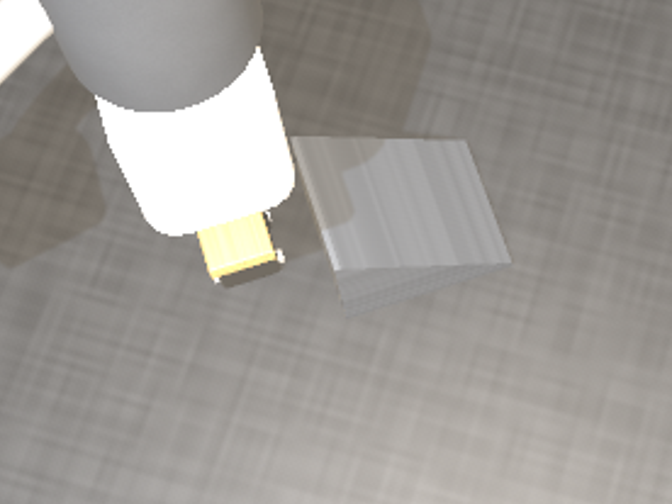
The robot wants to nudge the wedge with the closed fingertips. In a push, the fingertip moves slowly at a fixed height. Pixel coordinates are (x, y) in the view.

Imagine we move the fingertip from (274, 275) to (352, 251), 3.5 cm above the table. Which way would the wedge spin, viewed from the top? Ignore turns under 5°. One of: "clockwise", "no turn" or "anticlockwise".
anticlockwise

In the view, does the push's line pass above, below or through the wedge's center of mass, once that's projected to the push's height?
Below it

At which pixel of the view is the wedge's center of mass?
(380, 219)

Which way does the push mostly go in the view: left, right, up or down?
right
